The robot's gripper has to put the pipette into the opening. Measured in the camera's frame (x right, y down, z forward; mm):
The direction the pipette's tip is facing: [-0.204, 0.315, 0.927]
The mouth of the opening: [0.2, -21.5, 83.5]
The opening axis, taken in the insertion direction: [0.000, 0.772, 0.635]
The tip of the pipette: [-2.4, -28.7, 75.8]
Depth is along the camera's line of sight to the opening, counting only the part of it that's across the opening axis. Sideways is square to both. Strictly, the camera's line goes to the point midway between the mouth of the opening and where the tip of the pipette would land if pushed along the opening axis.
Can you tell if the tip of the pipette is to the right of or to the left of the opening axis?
left

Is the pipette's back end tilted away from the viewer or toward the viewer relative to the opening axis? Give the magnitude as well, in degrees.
toward, 32°

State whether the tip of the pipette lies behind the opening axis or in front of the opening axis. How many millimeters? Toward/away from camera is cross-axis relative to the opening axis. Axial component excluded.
in front, 1.3 mm

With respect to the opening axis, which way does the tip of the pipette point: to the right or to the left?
left
